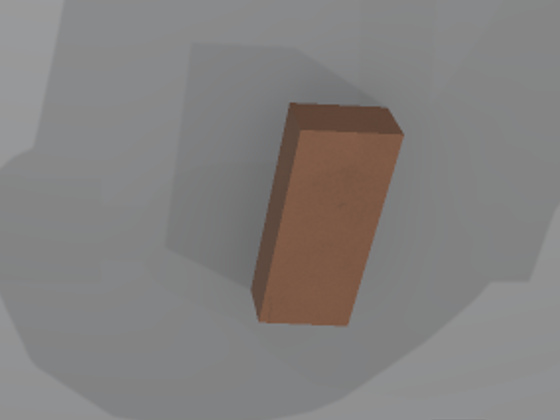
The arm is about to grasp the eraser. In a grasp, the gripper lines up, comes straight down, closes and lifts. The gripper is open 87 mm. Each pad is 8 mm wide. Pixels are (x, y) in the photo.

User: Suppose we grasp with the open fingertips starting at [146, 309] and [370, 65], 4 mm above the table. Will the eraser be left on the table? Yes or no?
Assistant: Yes
